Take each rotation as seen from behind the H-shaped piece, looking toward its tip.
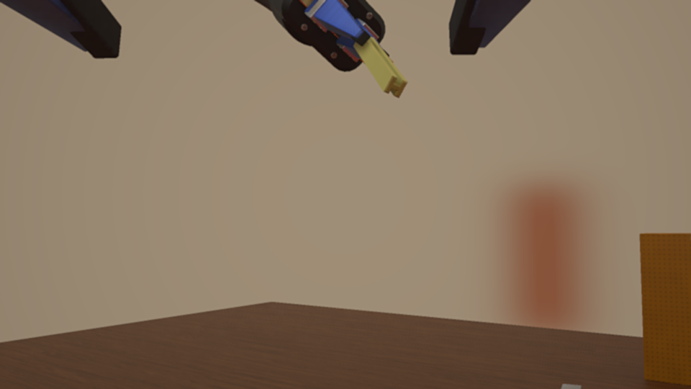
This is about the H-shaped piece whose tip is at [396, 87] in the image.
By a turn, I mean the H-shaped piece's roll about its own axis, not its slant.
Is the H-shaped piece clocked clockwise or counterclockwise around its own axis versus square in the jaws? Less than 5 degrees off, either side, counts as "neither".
clockwise

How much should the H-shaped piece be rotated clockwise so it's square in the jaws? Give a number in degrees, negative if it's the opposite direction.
-19
